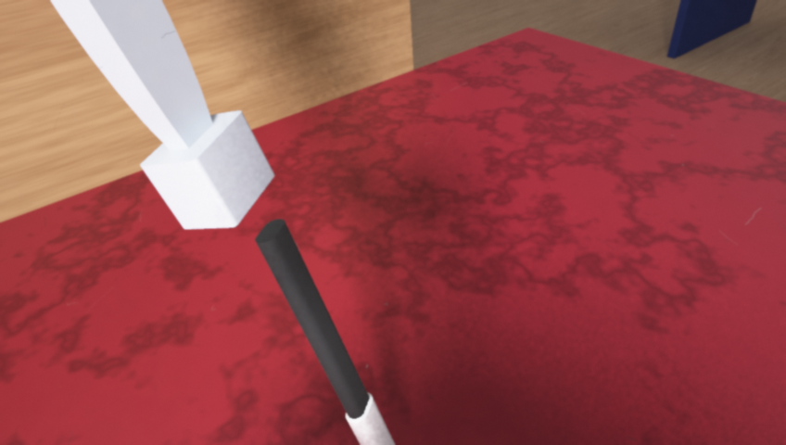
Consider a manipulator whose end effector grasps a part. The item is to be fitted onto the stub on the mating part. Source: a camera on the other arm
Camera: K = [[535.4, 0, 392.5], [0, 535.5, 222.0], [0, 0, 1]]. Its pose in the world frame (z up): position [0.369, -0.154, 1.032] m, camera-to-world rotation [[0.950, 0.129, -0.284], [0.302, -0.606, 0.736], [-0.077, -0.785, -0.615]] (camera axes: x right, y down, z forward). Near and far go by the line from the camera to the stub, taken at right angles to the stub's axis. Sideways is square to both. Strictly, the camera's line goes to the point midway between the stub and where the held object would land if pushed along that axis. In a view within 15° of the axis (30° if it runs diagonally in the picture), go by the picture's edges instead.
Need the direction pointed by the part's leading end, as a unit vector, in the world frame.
[0.21, 0.06, -0.98]

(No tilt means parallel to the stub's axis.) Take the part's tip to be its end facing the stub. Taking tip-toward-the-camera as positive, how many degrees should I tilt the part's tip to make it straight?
2 degrees

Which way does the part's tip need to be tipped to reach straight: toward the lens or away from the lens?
Toward the lens, by 2°.
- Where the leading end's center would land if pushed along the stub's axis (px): (252, 242)
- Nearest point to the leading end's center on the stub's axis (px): (249, 190)

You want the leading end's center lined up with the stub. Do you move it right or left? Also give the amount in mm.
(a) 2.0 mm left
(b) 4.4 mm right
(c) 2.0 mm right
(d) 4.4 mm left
b

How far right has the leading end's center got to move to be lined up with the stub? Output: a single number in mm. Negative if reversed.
4.4

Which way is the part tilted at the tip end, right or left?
Right

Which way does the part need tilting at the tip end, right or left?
Left
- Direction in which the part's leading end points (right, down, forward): [0.29, 0.76, 0.59]

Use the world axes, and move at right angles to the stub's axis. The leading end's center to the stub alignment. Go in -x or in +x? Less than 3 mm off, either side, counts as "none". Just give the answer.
none

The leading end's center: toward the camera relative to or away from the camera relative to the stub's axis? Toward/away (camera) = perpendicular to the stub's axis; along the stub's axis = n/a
Toward

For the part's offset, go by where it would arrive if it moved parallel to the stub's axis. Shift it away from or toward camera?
Away

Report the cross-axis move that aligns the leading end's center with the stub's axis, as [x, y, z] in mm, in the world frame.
[2.3, 3.9, 0.5]
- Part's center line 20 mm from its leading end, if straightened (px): (183, 112)

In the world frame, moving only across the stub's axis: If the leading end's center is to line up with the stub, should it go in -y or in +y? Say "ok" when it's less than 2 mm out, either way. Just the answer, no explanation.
+y
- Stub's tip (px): (270, 230)
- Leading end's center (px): (231, 201)
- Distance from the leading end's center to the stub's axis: 4.5 mm
